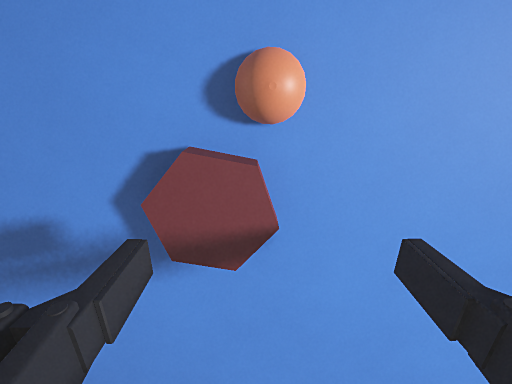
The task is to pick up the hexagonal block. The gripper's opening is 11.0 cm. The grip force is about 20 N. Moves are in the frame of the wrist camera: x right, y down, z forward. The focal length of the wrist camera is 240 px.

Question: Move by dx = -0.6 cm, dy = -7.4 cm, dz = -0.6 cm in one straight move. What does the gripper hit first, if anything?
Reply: Nothing

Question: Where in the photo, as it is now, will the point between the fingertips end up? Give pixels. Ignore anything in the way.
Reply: (261, 84)

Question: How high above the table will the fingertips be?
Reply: 2.1 cm
